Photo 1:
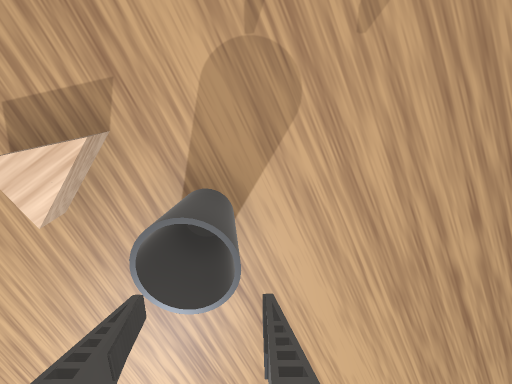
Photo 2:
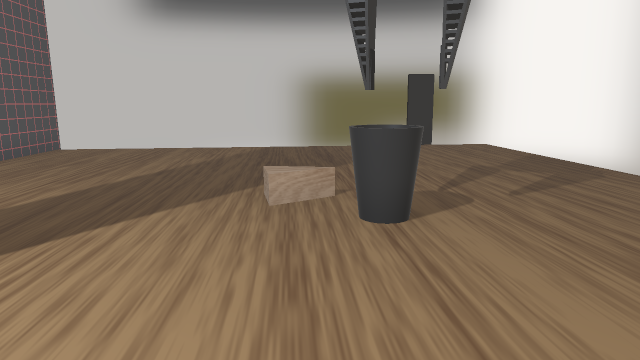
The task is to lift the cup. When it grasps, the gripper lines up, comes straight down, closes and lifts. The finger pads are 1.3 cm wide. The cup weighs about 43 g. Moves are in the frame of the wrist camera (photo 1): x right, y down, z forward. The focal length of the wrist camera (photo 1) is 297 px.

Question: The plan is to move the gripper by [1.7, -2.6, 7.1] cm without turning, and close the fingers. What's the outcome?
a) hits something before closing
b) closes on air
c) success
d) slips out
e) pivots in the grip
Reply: c

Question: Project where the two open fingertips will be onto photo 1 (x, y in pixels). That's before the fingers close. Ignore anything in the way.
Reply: [207, 229] and [284, 229]

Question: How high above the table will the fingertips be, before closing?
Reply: 3.3 cm

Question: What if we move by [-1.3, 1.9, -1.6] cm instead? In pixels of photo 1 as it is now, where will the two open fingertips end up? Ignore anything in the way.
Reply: [98, 366] and [230, 365]

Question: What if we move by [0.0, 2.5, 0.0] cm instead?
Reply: [145, 359] and [262, 358]
